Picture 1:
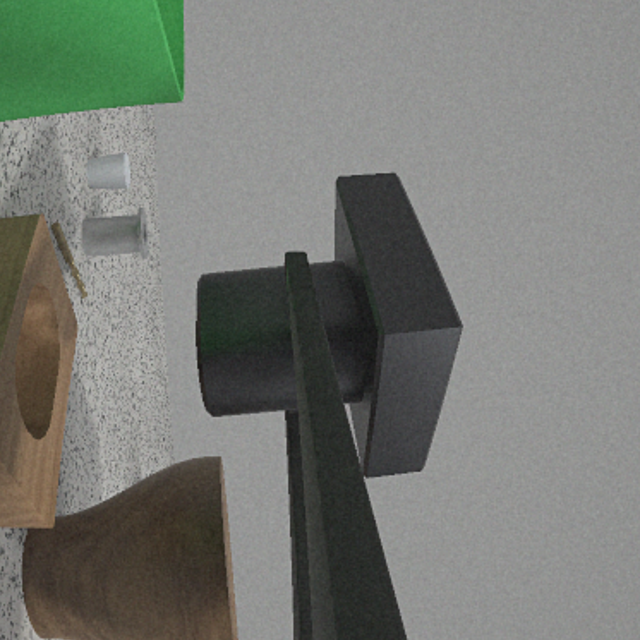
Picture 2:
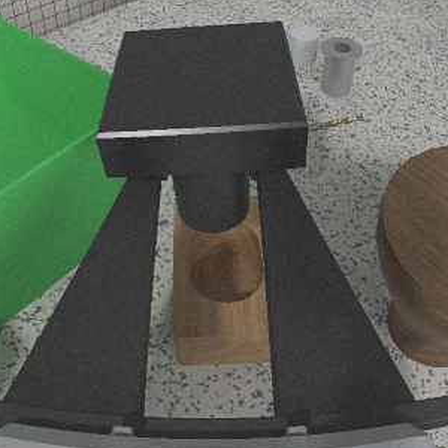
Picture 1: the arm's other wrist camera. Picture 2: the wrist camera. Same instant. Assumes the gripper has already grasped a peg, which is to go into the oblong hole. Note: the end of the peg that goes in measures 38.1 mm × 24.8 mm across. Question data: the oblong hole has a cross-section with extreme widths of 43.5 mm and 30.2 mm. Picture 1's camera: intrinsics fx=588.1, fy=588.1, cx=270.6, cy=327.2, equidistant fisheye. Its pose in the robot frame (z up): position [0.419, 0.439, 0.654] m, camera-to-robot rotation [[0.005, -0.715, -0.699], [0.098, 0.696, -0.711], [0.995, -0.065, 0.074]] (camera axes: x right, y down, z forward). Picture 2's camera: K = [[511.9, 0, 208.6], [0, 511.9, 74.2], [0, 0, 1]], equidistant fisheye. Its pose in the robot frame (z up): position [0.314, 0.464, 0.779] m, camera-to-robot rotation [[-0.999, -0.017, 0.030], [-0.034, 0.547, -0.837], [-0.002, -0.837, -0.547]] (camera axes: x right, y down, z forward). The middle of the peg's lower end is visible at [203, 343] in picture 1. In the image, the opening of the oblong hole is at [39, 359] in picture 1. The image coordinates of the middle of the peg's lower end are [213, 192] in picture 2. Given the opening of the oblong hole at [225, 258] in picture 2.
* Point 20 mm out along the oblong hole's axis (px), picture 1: [113, 354]
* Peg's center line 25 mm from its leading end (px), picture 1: [306, 333]
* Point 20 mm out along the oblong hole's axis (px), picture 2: [226, 228]
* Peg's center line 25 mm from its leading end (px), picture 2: [208, 140]
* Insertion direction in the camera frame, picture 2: [0.00, 0.84, 0.55]
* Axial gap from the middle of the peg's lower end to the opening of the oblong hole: 43.3 mm
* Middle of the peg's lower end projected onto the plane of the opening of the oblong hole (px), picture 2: [213, 264]
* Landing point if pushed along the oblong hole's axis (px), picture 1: [32, 354]
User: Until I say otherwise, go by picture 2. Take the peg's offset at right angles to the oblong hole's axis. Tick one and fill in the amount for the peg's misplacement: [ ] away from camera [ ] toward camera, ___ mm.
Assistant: Toward camera, 2.9 mm
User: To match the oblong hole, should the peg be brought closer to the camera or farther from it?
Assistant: Farther
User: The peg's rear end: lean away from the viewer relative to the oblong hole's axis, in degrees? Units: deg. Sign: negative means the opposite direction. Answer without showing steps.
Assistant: -2
